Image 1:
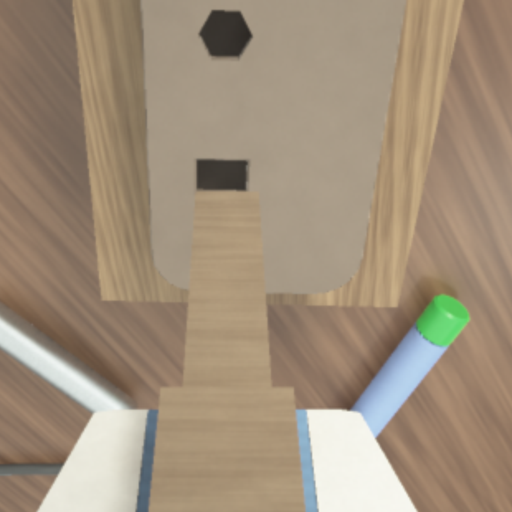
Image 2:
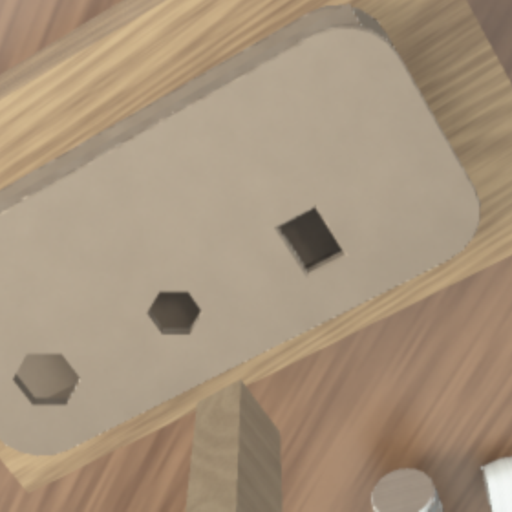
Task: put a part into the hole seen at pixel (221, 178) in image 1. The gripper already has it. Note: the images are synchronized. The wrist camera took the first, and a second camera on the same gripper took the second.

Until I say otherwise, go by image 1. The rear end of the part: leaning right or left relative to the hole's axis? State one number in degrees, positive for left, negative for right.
0
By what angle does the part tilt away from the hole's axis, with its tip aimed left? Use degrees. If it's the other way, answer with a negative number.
0
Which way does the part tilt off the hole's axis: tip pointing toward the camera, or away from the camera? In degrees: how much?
0°
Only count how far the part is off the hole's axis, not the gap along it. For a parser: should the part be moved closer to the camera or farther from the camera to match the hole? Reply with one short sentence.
It should be moved farther from the camera.
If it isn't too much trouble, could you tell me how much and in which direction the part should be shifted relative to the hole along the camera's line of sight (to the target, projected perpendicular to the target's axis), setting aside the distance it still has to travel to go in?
15.2 mm away from the camera
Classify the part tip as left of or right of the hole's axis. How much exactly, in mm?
Right, 1.2 mm
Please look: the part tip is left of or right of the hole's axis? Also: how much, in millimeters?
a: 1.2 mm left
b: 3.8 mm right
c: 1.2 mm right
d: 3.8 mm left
c
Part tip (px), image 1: (227, 210)
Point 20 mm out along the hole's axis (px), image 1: (221, 220)
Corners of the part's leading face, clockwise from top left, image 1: (195, 190), (258, 190), (257, 229), (196, 229)
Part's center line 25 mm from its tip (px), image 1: (227, 290)
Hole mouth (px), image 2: (311, 241)
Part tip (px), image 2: (238, 416)
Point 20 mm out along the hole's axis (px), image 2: (318, 296)
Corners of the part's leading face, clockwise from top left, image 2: (197, 401), (240, 378), (280, 430), (237, 452)
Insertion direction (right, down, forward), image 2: [0.03, -0.29, 0.96]
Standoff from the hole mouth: 42.7 mm
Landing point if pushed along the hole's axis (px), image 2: (243, 272)
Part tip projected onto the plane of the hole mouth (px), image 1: (227, 115)
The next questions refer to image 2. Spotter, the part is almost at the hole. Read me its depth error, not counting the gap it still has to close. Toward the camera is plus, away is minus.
-6.5 mm
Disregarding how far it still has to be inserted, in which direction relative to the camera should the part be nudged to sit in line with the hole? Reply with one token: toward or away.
toward
